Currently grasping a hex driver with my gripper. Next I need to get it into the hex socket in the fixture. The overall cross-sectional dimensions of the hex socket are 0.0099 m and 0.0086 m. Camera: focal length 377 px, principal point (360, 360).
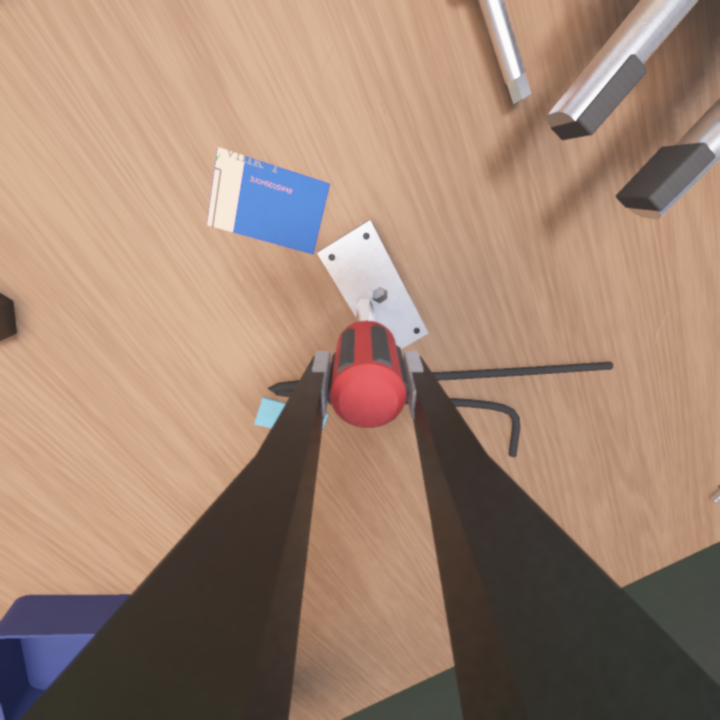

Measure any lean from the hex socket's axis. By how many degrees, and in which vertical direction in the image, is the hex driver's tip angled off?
4° up

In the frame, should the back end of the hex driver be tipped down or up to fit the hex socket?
up

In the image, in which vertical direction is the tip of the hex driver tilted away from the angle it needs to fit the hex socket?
Up

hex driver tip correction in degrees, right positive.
-8

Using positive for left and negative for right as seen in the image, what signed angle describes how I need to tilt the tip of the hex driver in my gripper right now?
8°

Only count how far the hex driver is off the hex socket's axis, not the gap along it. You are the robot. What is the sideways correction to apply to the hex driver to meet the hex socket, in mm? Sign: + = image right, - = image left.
+9.3 mm

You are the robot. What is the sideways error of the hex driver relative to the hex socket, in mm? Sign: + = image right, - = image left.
-9.3 mm

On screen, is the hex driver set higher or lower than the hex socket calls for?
lower

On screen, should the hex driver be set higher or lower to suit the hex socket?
higher
